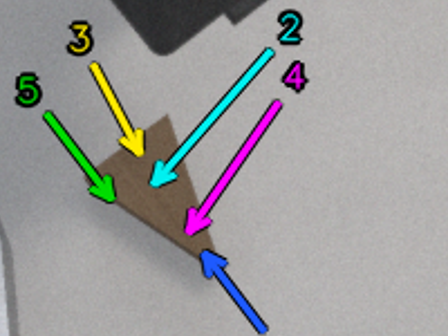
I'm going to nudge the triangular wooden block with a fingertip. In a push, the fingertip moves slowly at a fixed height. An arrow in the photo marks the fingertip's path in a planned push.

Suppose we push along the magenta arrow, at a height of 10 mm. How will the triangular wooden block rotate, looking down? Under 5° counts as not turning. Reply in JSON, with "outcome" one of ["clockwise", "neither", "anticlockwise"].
{"outcome": "clockwise"}
